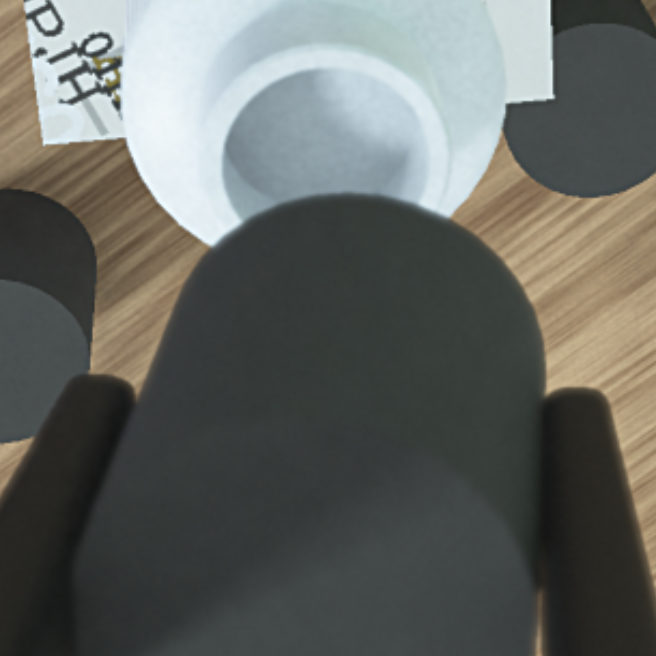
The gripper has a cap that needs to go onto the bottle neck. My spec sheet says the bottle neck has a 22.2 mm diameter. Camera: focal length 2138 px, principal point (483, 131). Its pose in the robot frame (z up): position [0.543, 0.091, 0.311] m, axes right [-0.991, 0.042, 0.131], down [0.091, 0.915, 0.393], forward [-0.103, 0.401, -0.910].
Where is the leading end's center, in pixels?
(356, 365)
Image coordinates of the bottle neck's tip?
(326, 164)
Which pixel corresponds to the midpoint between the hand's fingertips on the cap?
(338, 447)
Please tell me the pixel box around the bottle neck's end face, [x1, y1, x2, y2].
[203, 50, 447, 274]
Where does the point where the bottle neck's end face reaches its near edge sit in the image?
(308, 51)
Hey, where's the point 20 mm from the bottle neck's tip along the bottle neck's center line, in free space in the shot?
(342, 268)
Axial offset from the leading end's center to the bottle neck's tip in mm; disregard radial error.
35 mm
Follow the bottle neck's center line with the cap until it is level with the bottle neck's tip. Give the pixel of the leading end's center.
(324, 164)
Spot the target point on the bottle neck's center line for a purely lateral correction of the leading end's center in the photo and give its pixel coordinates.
(357, 365)
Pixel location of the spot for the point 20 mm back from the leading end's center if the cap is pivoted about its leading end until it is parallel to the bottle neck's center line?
(380, 521)
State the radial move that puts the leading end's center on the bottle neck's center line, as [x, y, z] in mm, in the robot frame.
[-0.1, 0.0, 0.0]
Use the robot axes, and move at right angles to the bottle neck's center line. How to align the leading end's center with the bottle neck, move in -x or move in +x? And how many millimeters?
0 mm
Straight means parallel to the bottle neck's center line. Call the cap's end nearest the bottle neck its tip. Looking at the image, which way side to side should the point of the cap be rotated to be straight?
Left
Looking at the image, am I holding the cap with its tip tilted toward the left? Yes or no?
No
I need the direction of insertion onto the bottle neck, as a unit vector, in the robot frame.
[0.00, 0.00, -1.00]
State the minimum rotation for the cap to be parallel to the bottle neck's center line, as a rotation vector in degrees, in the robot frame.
[-2, -10, 0]
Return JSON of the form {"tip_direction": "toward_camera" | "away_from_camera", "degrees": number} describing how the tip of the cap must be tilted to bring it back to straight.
{"tip_direction": "toward_camera", "degrees": 3}
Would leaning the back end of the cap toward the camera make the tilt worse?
Yes
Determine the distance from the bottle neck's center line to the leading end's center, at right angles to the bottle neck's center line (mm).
0
